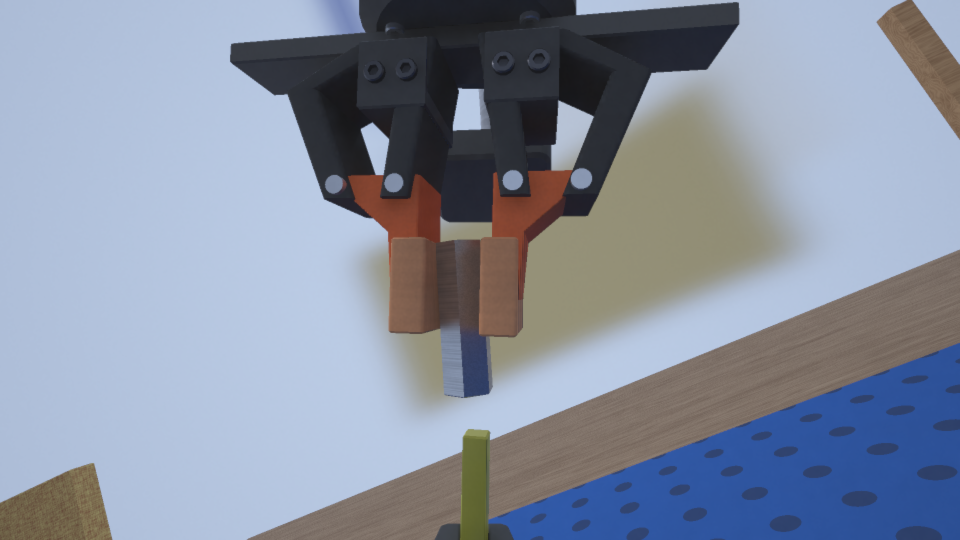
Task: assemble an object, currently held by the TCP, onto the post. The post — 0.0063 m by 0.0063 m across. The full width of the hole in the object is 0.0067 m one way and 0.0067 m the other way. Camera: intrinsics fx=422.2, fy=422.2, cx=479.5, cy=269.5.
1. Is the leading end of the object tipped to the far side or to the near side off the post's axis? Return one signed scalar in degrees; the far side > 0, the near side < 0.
1
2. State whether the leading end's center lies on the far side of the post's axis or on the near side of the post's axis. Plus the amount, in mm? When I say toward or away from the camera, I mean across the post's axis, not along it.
near side, 0.1 mm
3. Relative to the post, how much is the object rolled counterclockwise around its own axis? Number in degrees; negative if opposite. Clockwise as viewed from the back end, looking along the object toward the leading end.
-30
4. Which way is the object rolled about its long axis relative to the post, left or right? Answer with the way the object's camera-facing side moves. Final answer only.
left
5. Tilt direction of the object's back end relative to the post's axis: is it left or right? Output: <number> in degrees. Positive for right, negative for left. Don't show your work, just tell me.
-5
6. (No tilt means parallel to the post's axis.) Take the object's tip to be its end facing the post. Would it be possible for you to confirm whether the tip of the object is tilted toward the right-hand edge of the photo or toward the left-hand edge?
It is tilted toward the right-hand edge.
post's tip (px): (476, 432)
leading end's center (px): (469, 391)
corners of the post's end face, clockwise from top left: (468, 428), (488, 430), (485, 436), (464, 435)
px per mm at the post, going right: 3.9
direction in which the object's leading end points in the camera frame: [0.06, 1.00, -0.04]
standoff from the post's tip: 10.4 mm
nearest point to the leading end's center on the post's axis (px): (477, 391)
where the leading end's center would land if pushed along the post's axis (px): (468, 432)
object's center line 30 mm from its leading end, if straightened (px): (471, 276)
